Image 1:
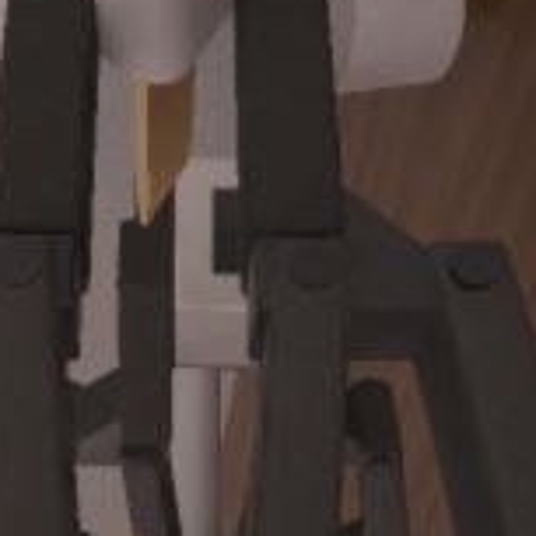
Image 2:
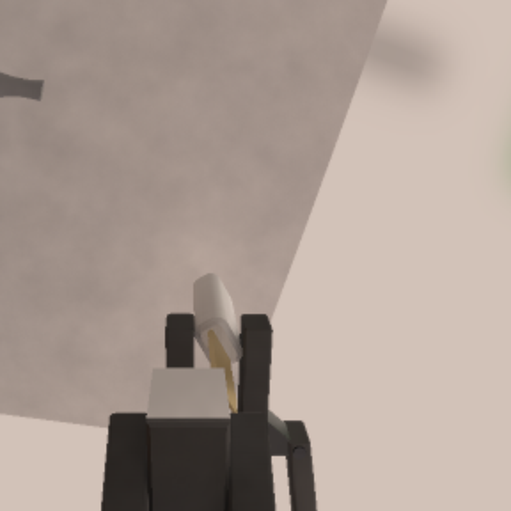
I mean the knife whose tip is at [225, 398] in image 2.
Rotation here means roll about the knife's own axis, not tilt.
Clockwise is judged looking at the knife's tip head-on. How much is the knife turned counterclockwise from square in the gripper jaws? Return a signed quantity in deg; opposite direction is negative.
29
